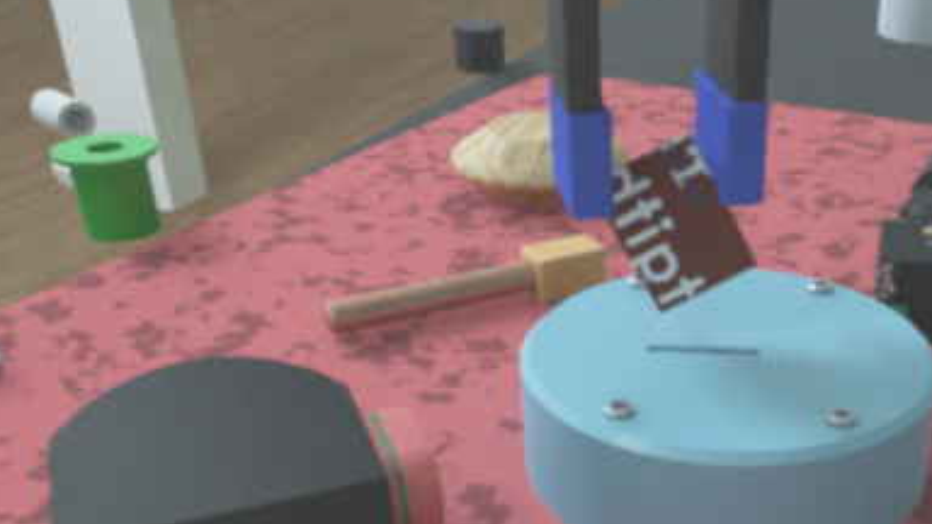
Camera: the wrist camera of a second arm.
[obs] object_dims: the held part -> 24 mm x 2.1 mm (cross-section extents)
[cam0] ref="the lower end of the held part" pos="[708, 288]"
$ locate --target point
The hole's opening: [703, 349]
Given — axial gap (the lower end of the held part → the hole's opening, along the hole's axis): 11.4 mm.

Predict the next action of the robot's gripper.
Tilt the held part's rear end 29.8° to the right and 7.7° nearer to the camera, pivoting on its bottom. Move the held part 0.6 mm to the left and 6.9 mm nearer to the camera. Then slide it straight in.
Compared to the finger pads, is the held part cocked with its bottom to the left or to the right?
right
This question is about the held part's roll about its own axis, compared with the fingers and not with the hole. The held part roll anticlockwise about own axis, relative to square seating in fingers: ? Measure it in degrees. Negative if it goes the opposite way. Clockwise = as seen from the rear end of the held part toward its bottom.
-20.2
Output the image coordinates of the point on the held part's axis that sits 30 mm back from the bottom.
[642, 166]
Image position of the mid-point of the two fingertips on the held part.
[655, 190]
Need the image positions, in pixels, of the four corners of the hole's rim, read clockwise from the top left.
[648, 345], [759, 349], [759, 354], [648, 350]
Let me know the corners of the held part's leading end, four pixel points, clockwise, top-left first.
[661, 311], [757, 263], [757, 265], [660, 314]
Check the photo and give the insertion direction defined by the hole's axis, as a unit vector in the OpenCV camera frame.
[-0.02, 0.84, 0.54]
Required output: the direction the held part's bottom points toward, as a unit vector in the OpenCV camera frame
[0.47, 0.81, 0.35]
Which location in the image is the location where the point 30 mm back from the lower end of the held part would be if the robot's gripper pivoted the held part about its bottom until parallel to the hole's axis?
[713, 154]
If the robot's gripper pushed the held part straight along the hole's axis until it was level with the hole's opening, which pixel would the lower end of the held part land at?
[707, 335]
